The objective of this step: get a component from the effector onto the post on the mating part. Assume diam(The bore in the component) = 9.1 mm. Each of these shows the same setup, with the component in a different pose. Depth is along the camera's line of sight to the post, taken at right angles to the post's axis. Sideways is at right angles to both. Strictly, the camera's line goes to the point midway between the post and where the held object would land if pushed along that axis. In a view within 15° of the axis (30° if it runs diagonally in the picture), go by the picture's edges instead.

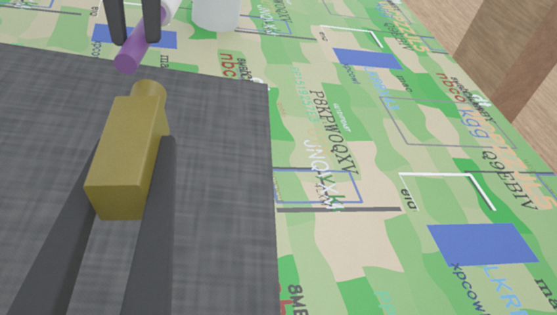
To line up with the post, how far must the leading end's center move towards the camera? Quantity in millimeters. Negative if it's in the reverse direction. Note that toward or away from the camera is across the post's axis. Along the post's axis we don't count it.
+3.6
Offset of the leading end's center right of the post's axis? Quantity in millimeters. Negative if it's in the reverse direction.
+12.0
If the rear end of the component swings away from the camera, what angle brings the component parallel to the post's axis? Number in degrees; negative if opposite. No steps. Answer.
-3

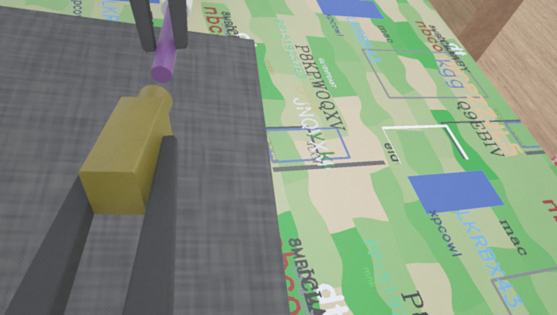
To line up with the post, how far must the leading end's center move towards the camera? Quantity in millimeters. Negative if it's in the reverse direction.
+1.3
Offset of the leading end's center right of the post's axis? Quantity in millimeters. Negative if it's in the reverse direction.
-0.1
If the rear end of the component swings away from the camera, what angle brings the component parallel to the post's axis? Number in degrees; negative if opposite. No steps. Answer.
+10

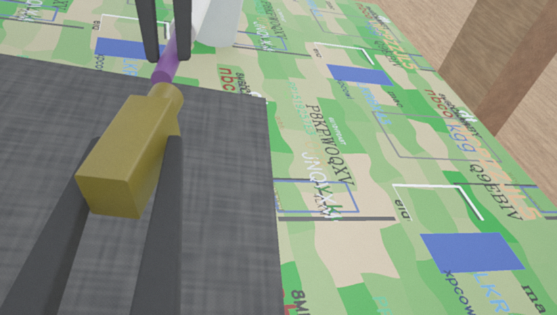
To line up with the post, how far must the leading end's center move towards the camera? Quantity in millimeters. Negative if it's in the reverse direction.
-3.0
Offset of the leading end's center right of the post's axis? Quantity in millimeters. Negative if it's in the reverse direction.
+4.5
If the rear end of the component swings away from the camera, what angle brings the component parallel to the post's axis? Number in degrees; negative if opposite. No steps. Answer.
-7

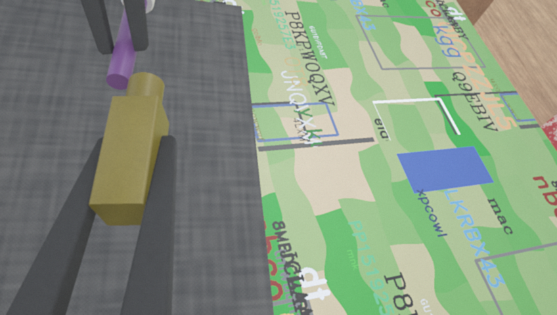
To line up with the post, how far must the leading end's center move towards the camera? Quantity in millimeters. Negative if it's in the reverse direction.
-4.6
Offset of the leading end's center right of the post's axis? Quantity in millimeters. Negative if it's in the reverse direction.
+9.6
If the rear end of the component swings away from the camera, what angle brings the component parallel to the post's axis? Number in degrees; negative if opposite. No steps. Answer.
-3

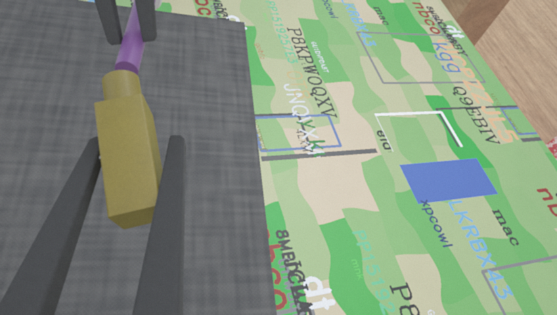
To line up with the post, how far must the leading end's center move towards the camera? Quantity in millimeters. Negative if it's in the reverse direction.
-2.1
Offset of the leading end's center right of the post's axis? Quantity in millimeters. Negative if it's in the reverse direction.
-1.0
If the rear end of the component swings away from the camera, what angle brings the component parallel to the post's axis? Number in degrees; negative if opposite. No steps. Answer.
-8

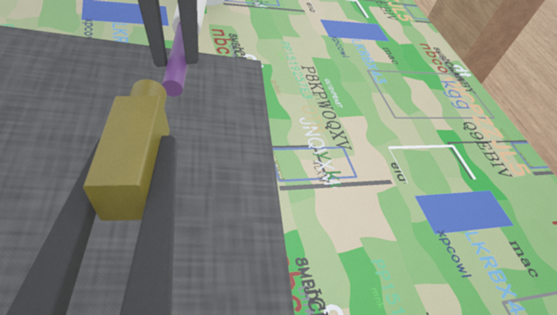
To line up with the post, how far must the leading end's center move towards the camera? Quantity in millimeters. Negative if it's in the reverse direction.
-3.9
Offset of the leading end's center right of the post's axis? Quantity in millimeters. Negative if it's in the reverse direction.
-7.7
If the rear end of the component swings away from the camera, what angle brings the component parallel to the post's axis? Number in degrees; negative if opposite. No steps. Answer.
0

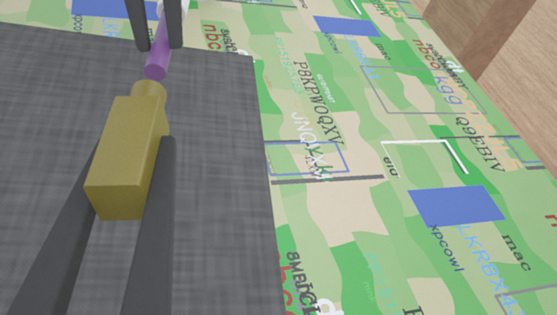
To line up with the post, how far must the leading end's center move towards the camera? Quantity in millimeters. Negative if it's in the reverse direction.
0.0
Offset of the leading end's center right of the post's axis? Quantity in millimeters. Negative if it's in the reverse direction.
0.0
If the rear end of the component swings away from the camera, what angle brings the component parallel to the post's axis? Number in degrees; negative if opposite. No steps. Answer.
0

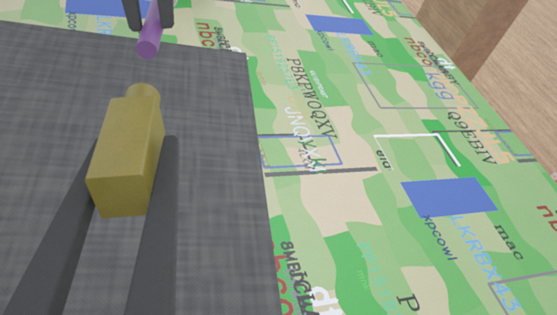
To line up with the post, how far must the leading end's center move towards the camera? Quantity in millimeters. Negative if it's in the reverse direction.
+5.7
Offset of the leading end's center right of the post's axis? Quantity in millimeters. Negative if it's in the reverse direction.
+3.6
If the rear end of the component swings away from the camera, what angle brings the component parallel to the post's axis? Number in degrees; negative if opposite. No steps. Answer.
+5
